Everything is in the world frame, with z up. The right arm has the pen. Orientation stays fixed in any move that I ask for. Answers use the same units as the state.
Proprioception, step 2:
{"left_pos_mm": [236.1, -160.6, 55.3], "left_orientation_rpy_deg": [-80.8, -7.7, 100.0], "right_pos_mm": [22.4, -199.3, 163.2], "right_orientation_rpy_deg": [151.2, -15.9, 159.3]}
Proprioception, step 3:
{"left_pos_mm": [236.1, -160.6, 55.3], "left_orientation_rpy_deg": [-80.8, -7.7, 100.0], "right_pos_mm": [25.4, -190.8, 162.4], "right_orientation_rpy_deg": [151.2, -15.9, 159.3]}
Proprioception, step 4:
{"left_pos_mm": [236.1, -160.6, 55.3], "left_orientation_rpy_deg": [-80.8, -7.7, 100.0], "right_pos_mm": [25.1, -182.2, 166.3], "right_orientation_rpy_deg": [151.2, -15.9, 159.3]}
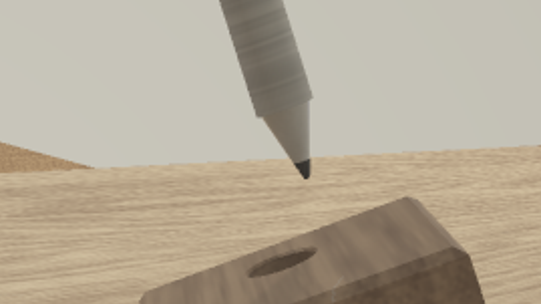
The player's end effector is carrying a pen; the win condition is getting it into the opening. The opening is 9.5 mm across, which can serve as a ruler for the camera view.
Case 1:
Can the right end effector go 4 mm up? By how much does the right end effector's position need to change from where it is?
[0.0, 0.0, 4.0]
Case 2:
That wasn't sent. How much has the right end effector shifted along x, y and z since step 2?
[2.7, 17.1, 3.1]
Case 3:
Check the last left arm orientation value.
[-80.8, -7.7, 100.0]
